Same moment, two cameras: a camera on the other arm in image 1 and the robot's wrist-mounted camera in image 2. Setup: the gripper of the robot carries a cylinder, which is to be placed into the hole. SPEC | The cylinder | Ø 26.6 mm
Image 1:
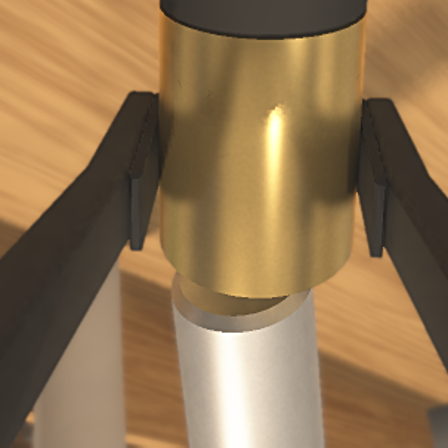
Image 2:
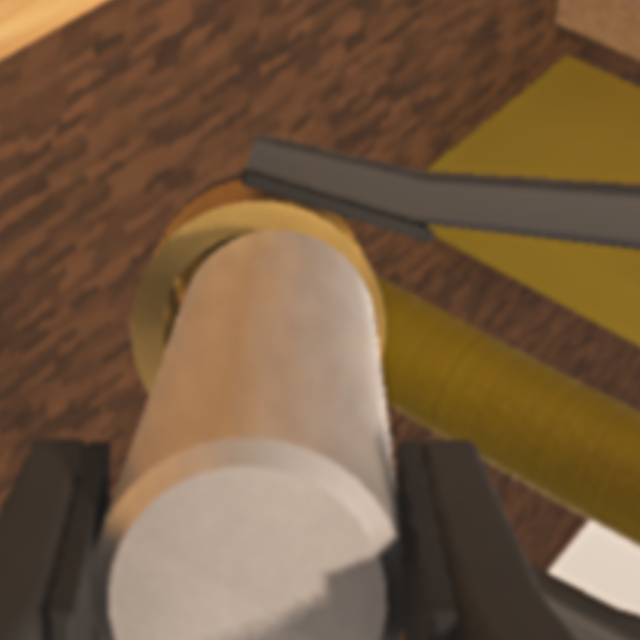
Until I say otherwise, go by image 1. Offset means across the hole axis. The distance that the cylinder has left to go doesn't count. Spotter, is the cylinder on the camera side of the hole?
Yes
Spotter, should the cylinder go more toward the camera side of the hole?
No
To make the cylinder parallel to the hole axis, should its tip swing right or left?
Right
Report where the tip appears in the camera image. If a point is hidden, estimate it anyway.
[240, 271]
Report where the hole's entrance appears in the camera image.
[256, 230]
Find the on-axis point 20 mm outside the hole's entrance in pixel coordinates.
[254, 323]
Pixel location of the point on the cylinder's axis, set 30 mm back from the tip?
[253, 405]
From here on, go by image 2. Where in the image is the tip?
[277, 322]
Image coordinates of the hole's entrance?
[258, 328]
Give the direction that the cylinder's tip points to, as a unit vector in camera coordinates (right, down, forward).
[0.01, -0.10, 0.99]
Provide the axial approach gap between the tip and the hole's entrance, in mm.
7.3 mm
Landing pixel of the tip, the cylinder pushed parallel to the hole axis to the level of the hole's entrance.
[277, 313]
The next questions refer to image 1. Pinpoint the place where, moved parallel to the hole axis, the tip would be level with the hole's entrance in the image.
[241, 236]
